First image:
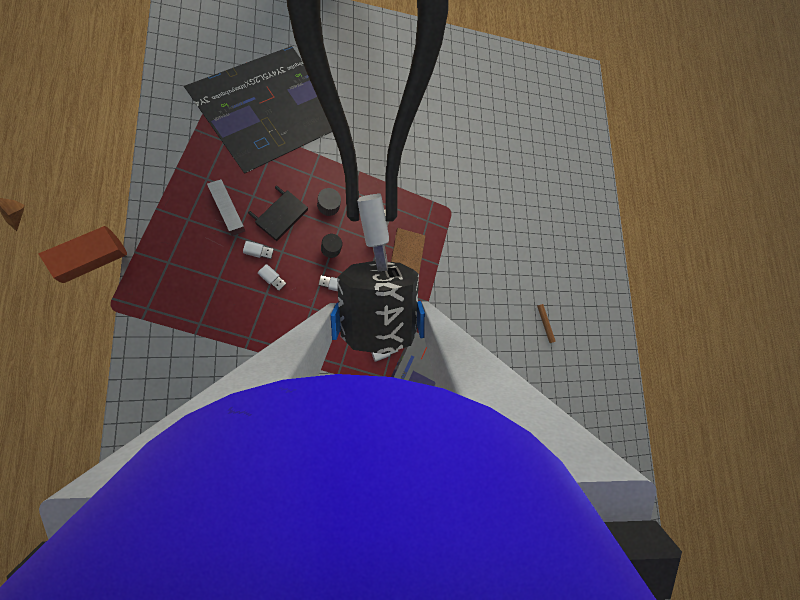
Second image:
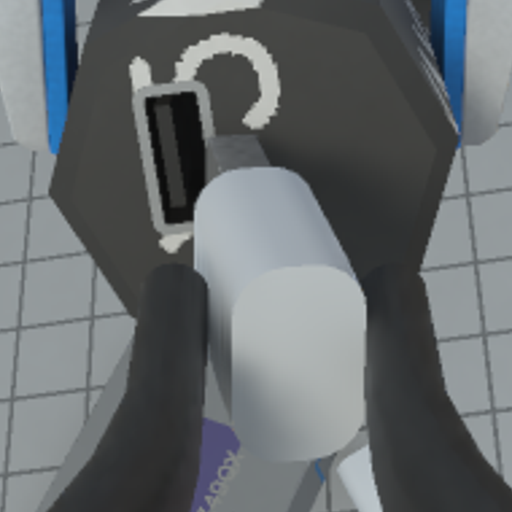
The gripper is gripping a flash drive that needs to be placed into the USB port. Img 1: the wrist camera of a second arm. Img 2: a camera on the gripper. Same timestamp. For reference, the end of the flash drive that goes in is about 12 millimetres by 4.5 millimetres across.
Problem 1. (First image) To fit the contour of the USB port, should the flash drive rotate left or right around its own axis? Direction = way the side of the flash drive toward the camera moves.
right
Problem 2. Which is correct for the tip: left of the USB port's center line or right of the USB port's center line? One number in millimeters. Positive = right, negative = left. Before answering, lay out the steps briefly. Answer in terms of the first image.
Tip at (382, 267), USB port at (392, 272)
Gap along the axis ≈ 1.4 mm
Pushed straight in, it lands at (382, 270)
Its miss has a component of 9.9 px left
Scale that way ≈ 2.21 px/mm
Offset = 9.9 / 2.21 = 4.5 mm
Answer: -4.5
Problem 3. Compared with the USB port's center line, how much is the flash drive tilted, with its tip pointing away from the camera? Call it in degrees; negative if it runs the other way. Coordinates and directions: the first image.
1
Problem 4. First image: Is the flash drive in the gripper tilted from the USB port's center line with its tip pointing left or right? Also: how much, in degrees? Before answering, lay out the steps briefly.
Tip at (382, 267)
30 mm back along its center line: (370, 200)
If it were straight, that would be at (382, 199)
The difference has a component of 12.4 px left
At about 2.38 px/mm, that's 12.4 / 2.38 = 5.2 mm
Its tail end leans asin(5.2 / 30) = 10° that way, so its tip points right
Answer: 10 degrees right
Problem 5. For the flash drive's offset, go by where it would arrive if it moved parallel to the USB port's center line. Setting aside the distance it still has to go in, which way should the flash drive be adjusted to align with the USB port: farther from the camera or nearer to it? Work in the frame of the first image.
Nearer
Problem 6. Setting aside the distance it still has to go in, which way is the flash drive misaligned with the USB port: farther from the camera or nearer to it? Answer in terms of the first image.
Farther
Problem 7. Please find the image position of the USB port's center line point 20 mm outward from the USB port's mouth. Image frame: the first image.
(393, 227)
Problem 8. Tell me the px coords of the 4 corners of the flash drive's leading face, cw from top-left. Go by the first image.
(378, 263), (387, 262), (387, 270), (377, 272)
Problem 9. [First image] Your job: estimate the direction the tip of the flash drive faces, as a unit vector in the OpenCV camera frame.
[0.16, 0.90, 0.41]
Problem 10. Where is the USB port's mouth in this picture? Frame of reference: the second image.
(180, 158)
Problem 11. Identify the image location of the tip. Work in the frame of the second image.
(231, 199)
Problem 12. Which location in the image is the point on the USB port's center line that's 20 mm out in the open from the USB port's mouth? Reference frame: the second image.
(167, 256)
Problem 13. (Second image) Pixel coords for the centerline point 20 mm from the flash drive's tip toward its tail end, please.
(271, 296)
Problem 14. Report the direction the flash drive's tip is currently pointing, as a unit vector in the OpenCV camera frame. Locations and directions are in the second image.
[-0.17, -0.22, 0.96]
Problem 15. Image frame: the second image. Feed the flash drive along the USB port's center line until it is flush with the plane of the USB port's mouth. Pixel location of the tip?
(231, 192)
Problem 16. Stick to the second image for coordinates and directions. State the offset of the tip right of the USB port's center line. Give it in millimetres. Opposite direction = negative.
4.8
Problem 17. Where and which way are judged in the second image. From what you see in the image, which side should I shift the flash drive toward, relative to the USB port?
The left
